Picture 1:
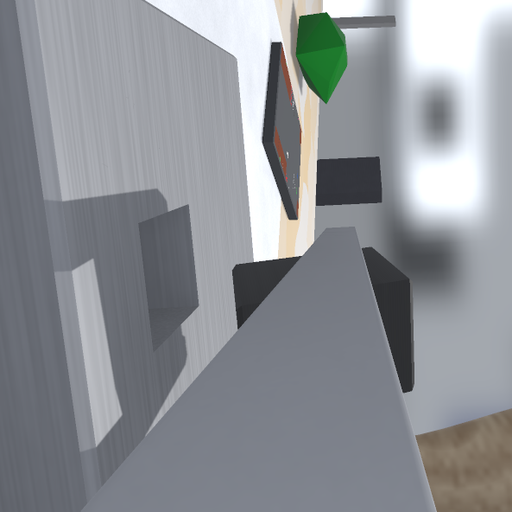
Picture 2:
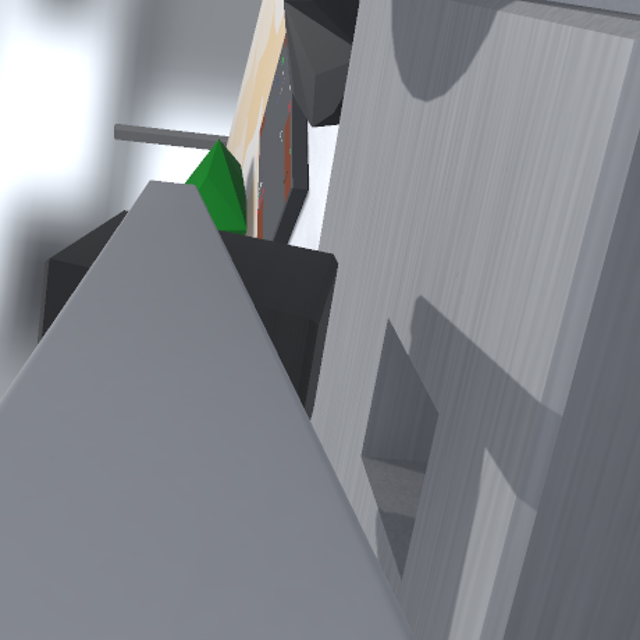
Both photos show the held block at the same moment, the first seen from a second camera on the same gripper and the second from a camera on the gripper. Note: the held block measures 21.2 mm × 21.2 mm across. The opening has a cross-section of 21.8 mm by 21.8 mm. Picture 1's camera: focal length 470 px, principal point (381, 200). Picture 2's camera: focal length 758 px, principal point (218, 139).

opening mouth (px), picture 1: (172, 270)
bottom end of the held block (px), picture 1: (238, 339)
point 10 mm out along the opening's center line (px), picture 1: (227, 267)
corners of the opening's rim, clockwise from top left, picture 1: (138, 223), (188, 203), (199, 305), (153, 352)
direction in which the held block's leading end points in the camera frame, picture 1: [-0.94, 0.09, -0.32]
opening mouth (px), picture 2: (394, 438)
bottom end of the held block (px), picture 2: (315, 372)
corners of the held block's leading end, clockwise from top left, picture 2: (338, 264), (313, 408), (288, 501), (318, 325)
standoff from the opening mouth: 12.7 mm
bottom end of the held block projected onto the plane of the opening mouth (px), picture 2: (426, 382)
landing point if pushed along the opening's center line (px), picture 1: (165, 344)

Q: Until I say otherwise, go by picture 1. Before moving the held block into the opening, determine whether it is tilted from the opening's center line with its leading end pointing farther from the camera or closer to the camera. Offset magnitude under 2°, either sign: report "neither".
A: closer

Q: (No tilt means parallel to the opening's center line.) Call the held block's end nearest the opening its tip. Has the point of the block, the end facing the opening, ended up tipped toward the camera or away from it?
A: Toward the camera

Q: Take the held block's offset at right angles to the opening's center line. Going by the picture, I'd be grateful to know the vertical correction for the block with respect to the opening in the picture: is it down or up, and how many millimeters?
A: Up, 13.0 mm

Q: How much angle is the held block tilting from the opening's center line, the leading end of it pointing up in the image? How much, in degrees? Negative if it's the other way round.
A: -6

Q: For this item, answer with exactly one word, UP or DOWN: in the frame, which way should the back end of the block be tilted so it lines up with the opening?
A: DOWN

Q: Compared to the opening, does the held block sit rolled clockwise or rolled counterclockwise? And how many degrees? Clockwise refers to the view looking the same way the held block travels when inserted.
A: 3° counterclockwise

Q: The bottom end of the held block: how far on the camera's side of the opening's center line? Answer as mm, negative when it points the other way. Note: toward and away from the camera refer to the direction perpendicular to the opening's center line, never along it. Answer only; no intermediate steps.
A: 1.9

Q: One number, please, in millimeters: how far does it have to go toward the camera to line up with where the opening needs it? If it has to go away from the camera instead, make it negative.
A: -1.9 mm

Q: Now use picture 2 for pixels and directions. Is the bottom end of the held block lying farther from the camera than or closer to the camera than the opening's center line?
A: closer

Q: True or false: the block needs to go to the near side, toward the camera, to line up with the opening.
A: False
